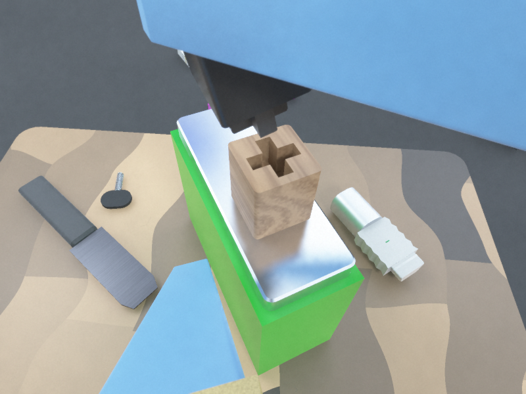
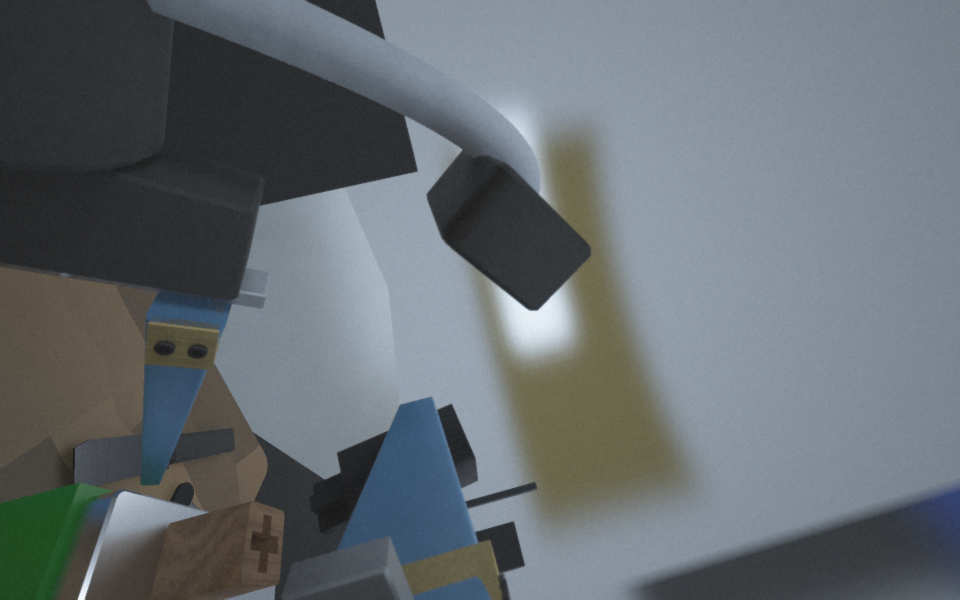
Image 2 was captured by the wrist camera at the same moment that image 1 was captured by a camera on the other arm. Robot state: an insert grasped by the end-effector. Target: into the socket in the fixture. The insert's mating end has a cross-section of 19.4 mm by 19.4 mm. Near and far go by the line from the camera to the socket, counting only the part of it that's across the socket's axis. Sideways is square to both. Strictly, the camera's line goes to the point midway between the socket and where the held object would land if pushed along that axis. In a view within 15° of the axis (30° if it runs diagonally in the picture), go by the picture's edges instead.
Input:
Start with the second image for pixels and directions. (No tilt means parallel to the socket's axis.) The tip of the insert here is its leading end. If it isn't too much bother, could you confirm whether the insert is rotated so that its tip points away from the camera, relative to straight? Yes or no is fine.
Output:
No
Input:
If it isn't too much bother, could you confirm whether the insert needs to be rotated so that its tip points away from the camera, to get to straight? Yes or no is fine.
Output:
Yes
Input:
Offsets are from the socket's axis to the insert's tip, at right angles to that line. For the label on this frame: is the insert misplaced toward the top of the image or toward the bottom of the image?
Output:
Top
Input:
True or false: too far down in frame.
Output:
False
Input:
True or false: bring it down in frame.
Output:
True
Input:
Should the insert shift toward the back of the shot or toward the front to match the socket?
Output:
Toward the front
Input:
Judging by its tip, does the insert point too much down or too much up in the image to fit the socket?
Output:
down
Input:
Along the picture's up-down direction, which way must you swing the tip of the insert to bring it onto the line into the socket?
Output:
Upward
